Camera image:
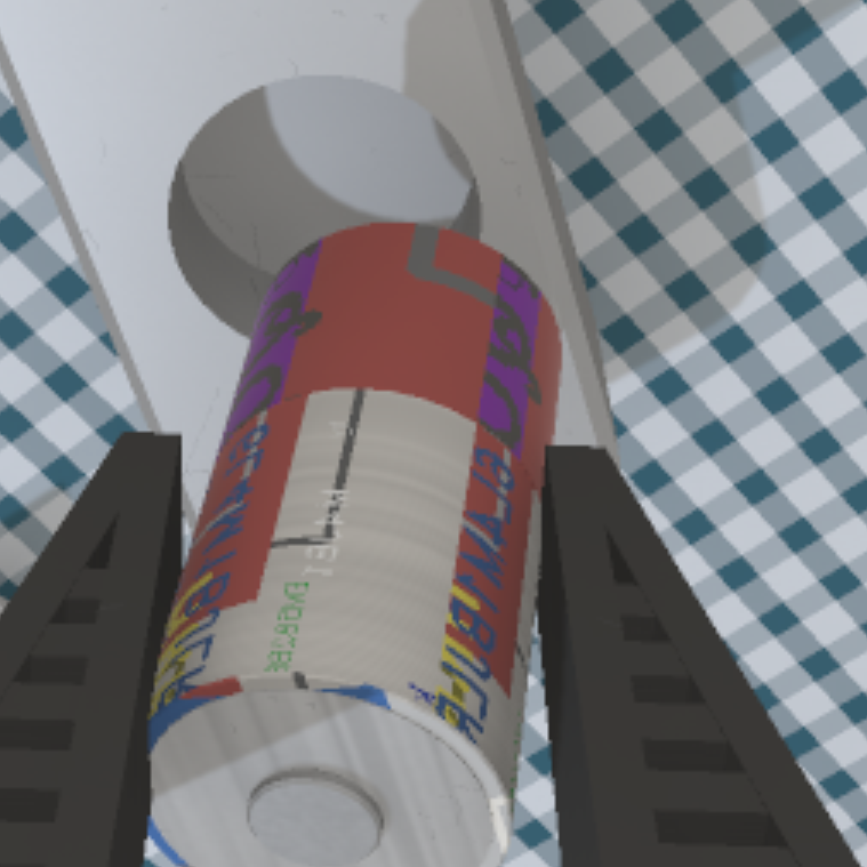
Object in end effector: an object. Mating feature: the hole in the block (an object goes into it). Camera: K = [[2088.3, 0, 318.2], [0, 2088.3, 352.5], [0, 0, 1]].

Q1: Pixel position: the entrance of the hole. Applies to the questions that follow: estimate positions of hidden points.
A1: (324, 221)

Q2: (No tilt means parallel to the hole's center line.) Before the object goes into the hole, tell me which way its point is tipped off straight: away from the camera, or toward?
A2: Toward

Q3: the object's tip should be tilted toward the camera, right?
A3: no

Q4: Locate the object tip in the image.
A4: (409, 345)

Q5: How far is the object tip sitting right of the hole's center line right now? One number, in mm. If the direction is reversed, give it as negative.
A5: 8

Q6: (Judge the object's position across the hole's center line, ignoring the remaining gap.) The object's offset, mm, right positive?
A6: 8 mm

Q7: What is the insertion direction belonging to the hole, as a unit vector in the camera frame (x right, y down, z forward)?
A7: [0.03, -0.50, 0.87]

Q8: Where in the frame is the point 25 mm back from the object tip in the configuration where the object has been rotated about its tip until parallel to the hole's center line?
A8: (412, 511)

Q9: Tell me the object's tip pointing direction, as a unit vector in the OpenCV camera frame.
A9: [0.16, -0.62, 0.77]

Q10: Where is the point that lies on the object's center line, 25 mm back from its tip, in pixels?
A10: (368, 549)

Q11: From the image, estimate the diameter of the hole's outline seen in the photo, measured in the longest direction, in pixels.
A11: 313

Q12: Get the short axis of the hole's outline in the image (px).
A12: 280

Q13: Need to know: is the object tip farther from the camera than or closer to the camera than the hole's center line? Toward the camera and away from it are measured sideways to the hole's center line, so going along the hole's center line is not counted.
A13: farther

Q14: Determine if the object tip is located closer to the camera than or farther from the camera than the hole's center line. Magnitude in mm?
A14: 6 mm farther

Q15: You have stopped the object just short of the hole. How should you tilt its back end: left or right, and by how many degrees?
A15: Right, 7°

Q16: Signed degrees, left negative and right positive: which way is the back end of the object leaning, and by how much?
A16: -7°

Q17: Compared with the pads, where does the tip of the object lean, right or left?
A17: right

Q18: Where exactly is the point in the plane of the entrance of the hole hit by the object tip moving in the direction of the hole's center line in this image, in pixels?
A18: (407, 278)
